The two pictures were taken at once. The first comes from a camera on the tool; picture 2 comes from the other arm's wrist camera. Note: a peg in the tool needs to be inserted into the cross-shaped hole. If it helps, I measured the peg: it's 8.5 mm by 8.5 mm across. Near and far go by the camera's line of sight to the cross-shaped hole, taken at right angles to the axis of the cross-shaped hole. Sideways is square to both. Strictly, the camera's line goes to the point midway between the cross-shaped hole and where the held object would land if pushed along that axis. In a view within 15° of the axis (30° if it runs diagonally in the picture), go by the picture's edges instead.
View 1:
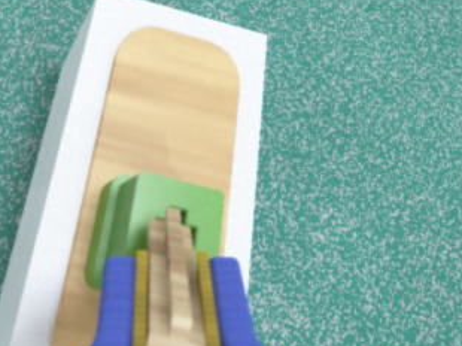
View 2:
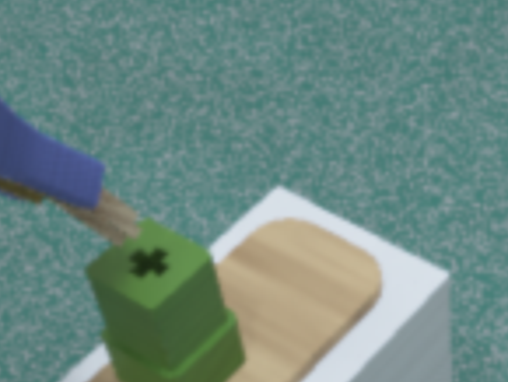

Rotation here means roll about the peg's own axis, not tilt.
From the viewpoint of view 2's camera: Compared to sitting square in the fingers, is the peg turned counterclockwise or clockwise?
Clockwise
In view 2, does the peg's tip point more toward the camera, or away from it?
Away
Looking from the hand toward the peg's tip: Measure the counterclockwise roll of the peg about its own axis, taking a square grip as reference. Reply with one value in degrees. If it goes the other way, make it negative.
-13
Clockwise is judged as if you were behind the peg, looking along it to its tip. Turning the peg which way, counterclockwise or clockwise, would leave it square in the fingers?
Counterclockwise
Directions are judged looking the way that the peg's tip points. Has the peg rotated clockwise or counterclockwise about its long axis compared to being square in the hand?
Clockwise
